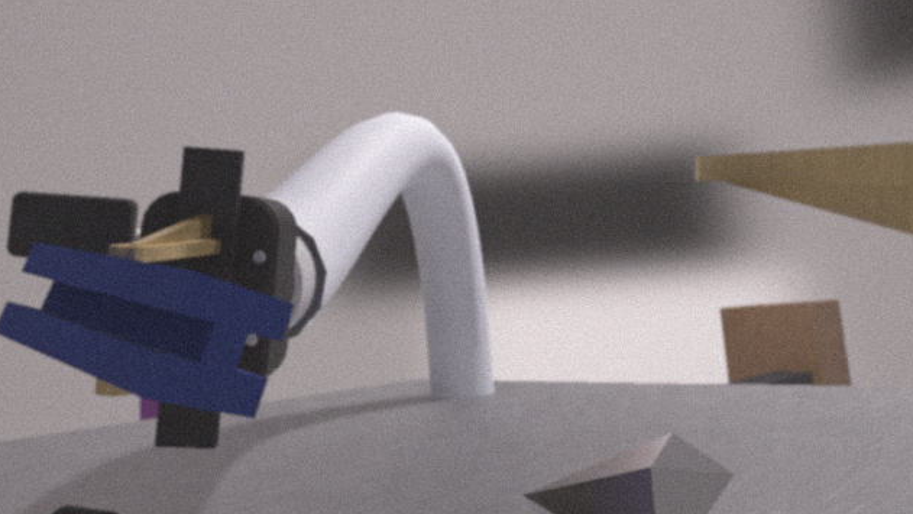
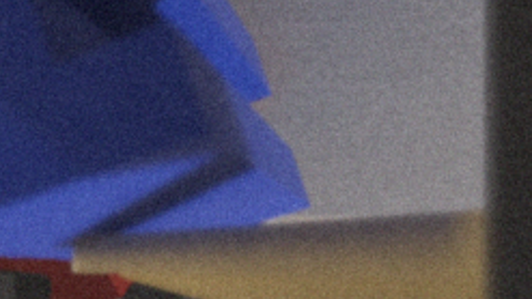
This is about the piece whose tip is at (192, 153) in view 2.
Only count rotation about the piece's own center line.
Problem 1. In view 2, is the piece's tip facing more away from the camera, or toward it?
Away

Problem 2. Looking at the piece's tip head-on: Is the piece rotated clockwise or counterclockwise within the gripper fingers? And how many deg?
Clockwise, 17°

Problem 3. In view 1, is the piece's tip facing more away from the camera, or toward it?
Toward

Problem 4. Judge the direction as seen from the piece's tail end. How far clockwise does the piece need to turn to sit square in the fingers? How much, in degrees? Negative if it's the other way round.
17

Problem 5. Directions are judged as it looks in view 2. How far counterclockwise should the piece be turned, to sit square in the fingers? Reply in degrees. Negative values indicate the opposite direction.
-17
